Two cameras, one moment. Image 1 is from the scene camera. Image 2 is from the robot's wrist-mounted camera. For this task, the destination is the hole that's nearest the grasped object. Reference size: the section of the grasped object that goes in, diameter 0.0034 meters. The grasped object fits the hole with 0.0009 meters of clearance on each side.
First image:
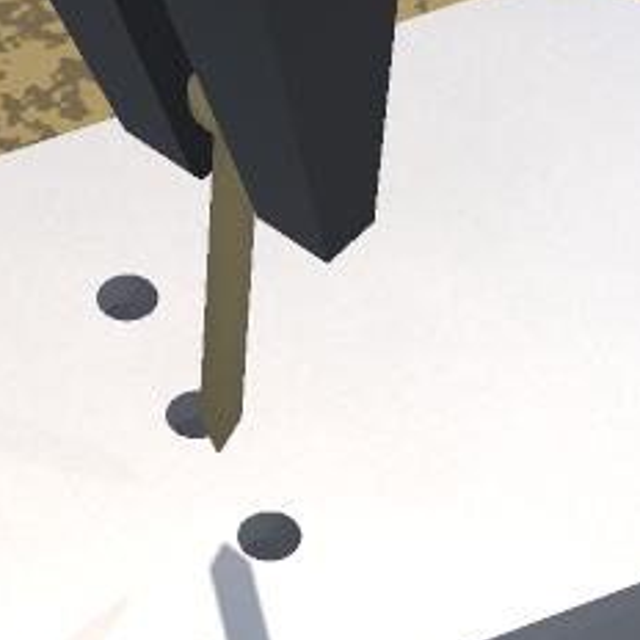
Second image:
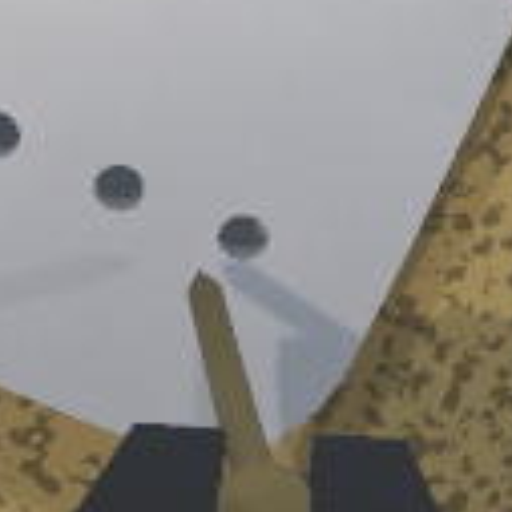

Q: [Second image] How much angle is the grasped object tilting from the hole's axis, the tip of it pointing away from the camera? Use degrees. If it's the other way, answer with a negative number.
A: -2.3

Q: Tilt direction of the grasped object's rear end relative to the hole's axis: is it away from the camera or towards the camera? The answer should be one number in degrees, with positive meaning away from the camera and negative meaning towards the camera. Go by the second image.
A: +2.3

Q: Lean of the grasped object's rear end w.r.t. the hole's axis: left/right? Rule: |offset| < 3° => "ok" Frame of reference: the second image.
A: Right

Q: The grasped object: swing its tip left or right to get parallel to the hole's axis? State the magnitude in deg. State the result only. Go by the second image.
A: 5.6° right
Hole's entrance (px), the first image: (269, 536)
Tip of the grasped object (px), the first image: (218, 449)
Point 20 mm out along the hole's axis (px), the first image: (267, 376)
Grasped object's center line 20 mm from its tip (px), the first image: (227, 302)
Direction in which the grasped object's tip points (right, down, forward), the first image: [-0.08, 0.52, 0.85]
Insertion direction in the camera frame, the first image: [-0.03, 0.60, 0.80]
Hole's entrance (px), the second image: (242, 237)
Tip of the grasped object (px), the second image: (199, 272)
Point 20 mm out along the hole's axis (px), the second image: (248, 308)
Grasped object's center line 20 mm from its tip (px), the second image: (222, 358)
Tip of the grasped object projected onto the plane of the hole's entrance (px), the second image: (199, 245)
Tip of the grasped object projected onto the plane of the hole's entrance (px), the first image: (220, 513)
